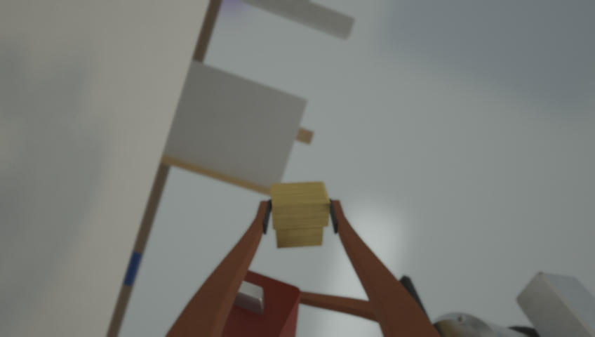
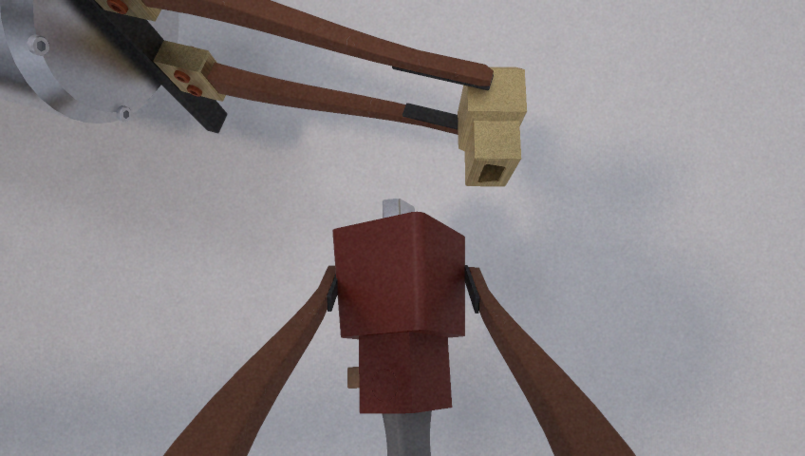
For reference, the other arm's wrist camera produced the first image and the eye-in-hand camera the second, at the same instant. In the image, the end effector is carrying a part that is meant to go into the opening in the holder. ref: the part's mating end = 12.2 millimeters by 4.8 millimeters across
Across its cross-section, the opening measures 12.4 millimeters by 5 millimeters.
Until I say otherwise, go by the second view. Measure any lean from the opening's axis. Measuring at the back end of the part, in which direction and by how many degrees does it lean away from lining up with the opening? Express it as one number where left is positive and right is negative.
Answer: -3°

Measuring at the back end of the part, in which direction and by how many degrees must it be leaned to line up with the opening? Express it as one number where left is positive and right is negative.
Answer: +3°

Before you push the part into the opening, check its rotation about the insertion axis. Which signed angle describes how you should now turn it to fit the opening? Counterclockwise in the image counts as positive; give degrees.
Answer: -29°

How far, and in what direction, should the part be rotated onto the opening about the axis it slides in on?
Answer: 29 degrees clockwise

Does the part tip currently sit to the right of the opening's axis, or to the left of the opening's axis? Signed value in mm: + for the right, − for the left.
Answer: -24

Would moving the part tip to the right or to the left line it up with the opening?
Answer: right

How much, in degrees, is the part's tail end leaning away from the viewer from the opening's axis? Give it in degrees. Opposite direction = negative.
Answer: -2

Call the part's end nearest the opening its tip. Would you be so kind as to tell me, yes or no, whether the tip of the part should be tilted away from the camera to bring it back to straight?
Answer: No

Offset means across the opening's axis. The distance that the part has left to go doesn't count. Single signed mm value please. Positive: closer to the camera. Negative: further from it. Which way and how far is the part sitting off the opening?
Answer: -18

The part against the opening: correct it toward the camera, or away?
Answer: toward the camera
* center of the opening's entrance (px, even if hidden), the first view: x=298, y=238
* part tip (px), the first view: x=248, y=288
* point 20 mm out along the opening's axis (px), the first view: x=297, y=273
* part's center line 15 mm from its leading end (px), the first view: x=251, y=314
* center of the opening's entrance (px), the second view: x=491, y=174
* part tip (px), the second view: x=400, y=204
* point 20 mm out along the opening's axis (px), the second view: x=494, y=255
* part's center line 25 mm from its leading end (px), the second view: x=403, y=292
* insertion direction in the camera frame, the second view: [0.01, -0.97, 0.26]
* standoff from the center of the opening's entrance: 1 mm
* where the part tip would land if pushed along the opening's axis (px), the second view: x=400, y=199
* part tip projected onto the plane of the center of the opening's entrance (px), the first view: x=248, y=285
